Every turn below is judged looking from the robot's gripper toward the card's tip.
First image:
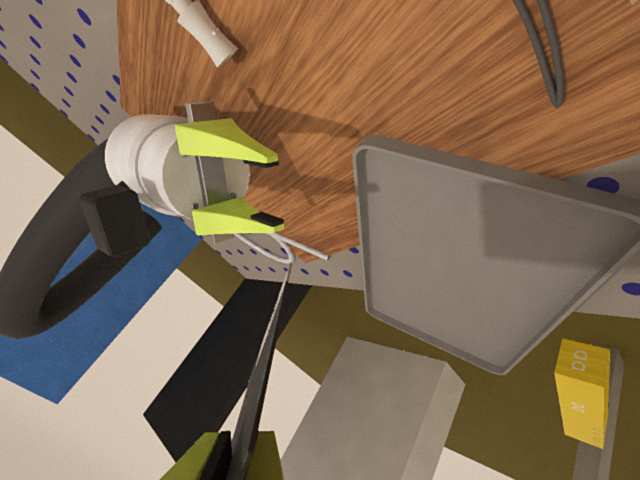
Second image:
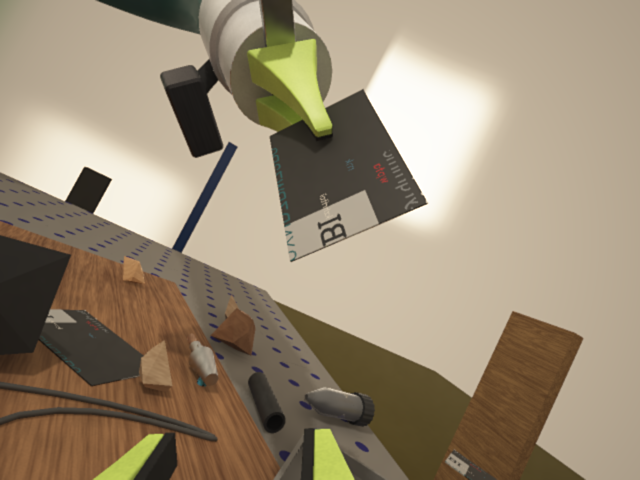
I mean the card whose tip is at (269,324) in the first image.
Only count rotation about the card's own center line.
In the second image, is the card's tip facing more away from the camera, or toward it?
Toward
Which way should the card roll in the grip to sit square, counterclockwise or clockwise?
Counterclockwise
